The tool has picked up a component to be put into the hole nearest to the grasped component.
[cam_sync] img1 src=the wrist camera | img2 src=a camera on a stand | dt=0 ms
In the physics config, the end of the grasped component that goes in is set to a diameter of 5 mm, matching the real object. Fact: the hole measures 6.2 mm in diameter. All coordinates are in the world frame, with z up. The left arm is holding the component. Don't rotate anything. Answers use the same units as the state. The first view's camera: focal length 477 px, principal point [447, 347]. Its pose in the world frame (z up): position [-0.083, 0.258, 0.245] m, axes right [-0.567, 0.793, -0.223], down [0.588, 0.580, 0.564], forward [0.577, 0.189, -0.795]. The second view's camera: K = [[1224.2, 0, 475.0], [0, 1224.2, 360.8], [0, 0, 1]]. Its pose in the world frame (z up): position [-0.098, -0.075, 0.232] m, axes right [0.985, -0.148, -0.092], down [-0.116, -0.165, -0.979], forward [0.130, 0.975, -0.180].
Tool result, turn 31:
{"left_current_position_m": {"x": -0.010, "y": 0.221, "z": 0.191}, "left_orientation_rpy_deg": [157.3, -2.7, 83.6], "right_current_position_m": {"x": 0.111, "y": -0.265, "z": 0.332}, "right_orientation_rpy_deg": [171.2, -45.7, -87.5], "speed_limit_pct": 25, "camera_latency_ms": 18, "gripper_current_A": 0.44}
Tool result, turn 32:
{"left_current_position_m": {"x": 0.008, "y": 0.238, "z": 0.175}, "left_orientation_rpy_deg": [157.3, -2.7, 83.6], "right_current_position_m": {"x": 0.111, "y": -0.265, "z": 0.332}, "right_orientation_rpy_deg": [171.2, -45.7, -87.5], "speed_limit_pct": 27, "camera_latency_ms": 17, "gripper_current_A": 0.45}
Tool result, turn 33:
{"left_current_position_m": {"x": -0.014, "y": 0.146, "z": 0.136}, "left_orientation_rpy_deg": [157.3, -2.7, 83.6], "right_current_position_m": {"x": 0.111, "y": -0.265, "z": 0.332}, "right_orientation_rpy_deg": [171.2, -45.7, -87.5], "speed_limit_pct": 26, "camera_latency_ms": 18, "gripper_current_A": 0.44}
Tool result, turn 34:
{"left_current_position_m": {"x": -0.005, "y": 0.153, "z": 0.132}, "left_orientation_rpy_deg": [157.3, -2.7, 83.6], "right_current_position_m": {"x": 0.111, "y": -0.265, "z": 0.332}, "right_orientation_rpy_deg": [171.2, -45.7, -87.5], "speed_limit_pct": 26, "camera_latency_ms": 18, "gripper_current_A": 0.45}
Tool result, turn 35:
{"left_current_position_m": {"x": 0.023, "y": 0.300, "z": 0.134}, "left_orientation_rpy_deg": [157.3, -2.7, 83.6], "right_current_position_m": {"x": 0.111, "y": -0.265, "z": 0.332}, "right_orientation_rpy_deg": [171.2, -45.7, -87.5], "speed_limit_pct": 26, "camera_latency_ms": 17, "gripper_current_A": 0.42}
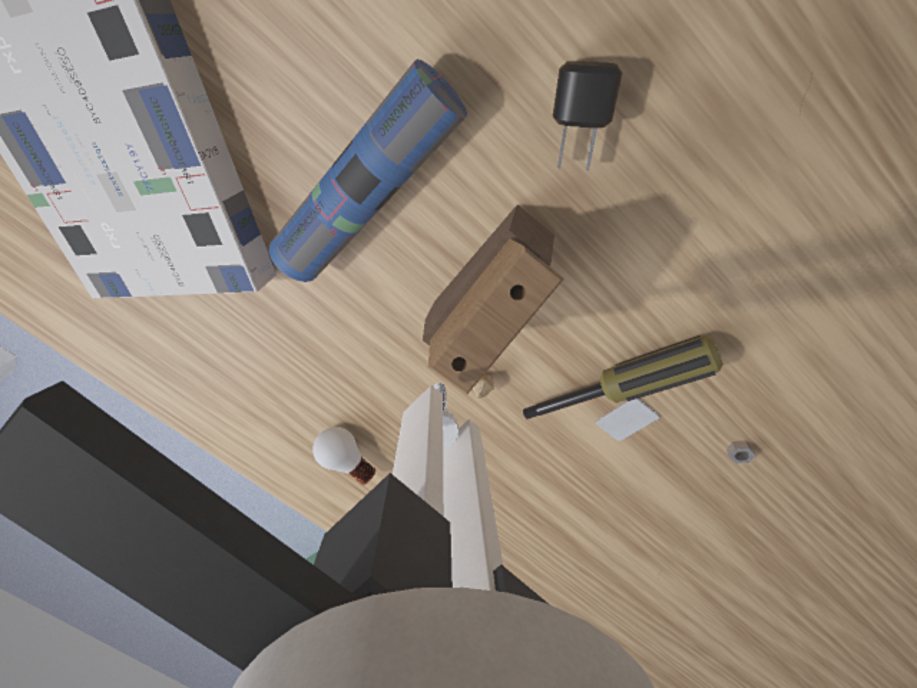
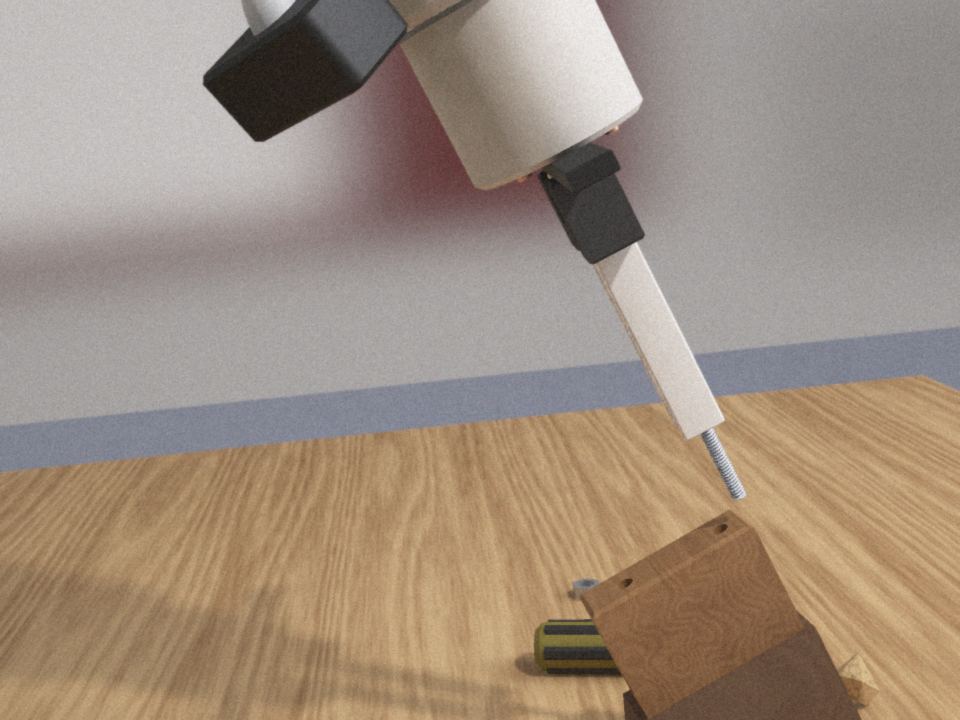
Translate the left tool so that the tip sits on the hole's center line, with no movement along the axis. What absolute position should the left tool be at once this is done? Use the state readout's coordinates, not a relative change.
{"x": 0.013, "y": 0.302, "z": 0.130}

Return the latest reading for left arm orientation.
[157.3, -2.7, 83.6]
